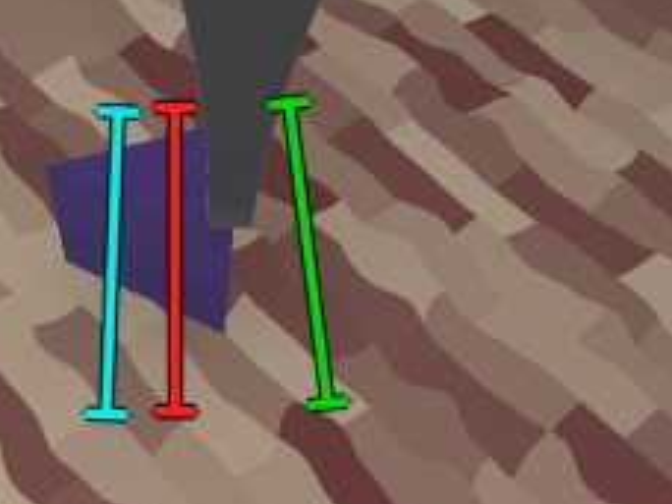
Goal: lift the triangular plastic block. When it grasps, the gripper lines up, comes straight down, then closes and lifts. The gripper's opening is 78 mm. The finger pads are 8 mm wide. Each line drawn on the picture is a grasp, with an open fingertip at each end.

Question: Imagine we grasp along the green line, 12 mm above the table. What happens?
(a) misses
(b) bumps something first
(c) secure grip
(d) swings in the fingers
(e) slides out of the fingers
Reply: a
